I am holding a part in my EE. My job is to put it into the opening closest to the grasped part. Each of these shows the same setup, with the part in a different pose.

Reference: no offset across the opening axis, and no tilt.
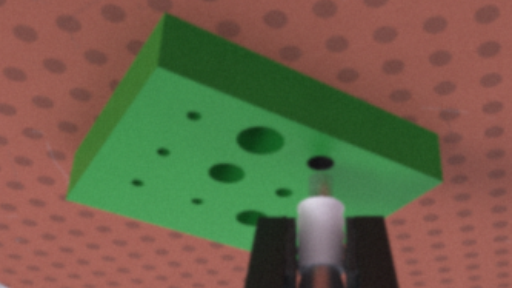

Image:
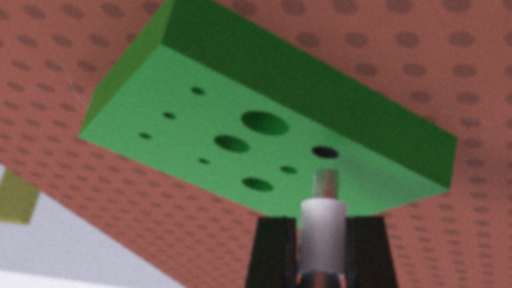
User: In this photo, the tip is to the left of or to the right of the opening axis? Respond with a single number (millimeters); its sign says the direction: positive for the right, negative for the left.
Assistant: 1.5
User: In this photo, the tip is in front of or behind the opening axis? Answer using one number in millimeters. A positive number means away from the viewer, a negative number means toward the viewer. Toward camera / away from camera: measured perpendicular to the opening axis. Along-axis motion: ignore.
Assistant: -0.1
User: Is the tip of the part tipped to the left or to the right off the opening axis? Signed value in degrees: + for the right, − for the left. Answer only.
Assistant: -8
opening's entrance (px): (325, 152)

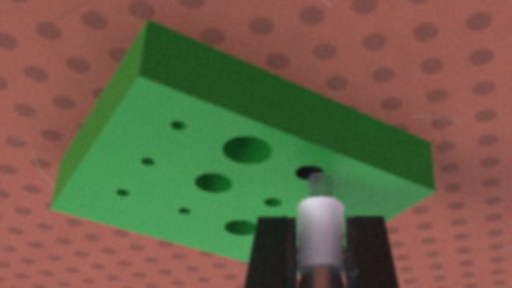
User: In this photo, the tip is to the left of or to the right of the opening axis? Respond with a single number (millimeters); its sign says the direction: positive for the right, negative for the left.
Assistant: 3.0
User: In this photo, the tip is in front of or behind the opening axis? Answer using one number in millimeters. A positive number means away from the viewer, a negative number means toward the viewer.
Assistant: 2.5
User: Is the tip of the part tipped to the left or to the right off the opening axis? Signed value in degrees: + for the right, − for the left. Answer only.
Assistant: 0
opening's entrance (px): (309, 173)

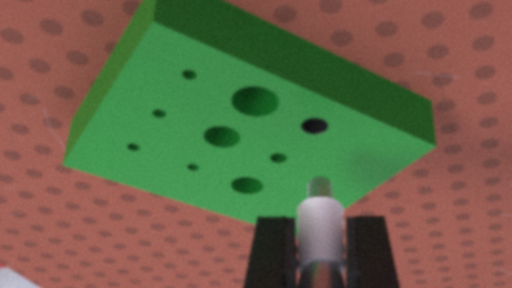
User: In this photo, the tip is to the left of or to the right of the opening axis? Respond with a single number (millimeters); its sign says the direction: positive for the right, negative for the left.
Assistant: 1.4
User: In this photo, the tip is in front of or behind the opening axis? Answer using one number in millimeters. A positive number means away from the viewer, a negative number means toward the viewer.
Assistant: 5.6
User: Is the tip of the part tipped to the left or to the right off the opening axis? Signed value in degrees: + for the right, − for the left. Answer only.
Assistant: 0
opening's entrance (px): (314, 126)

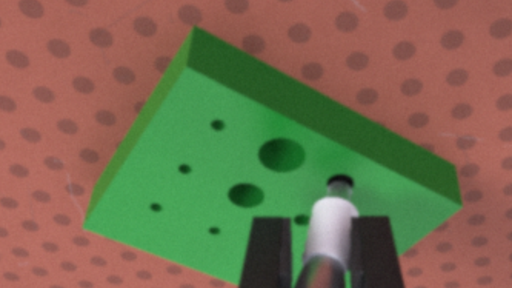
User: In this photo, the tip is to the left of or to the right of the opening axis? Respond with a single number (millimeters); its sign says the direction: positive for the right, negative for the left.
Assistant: -0.1
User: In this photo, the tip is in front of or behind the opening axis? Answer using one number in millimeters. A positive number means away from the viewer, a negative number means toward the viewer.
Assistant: 1.8
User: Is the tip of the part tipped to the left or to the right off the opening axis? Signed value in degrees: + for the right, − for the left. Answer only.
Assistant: 9
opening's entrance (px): (340, 183)
